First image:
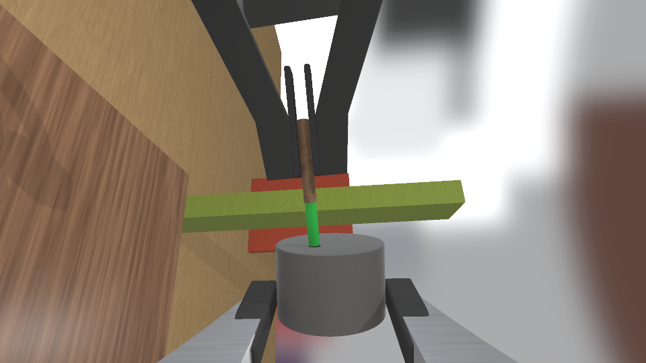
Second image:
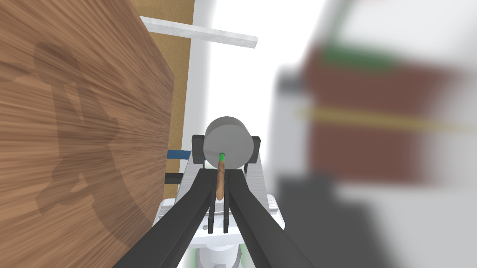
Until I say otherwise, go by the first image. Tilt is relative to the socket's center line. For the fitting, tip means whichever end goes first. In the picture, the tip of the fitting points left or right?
right

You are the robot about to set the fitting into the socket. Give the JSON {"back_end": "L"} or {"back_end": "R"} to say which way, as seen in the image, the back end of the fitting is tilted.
{"back_end": "L"}
